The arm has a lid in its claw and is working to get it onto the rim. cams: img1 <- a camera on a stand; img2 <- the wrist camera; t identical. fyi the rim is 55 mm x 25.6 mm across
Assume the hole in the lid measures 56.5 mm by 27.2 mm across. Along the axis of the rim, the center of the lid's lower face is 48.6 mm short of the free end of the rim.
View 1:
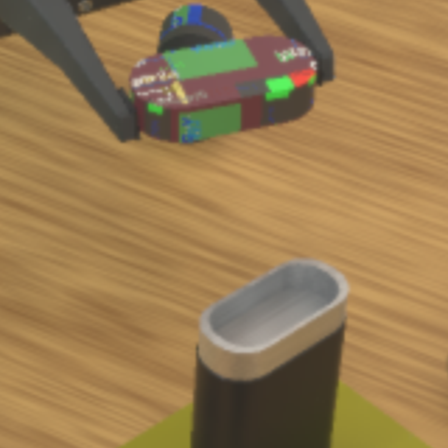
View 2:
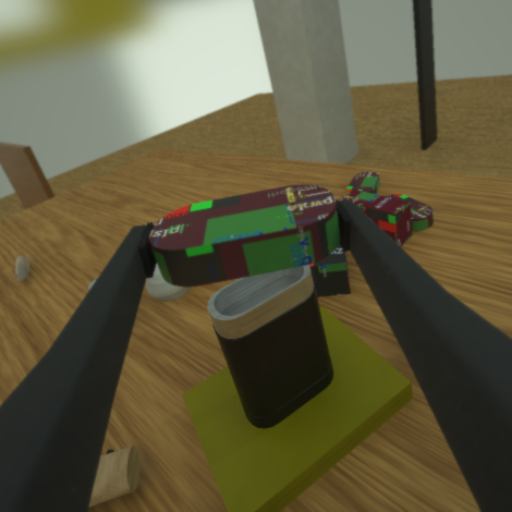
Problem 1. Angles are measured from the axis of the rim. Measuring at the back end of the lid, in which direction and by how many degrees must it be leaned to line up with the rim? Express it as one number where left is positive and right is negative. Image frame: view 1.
-2°
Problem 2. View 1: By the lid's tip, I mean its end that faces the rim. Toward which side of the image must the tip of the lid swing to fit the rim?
Left
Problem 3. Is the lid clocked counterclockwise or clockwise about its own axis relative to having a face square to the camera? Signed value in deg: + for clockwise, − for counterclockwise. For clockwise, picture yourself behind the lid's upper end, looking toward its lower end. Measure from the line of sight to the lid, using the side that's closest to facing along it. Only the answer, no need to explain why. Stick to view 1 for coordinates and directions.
-19
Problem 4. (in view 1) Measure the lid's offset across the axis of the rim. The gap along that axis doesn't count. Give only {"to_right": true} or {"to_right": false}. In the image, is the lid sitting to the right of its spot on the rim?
{"to_right": false}
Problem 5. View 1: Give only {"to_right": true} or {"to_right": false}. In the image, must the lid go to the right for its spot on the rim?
{"to_right": true}
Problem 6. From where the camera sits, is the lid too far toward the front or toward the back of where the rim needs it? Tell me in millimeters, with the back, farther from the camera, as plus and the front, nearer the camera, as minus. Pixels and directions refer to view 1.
+38.1 mm
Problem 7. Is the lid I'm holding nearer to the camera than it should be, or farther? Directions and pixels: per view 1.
It's farther than it should be.
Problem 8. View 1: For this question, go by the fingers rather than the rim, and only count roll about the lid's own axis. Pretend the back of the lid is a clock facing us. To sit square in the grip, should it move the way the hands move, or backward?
It should move backward, 2°.
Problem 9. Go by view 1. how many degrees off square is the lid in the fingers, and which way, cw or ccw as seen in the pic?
2° cw
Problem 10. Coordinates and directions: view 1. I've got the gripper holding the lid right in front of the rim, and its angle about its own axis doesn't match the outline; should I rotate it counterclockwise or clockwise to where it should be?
Rotate it 25° counterclockwise.
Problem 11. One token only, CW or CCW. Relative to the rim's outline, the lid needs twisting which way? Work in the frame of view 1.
CCW
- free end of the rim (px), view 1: x=275, y=304
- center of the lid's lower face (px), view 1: x=222, y=105
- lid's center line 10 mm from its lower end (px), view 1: x=223, y=80
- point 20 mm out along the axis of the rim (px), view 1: x=279, y=255
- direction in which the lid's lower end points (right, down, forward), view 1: [0.01, 0.81, 0.59]
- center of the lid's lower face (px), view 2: x=250, y=248
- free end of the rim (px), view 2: x=259, y=285
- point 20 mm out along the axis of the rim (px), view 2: x=250, y=251
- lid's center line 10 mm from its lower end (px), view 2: x=244, y=223
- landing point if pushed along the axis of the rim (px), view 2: x=280, y=352
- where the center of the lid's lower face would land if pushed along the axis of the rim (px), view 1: x=214, y=223
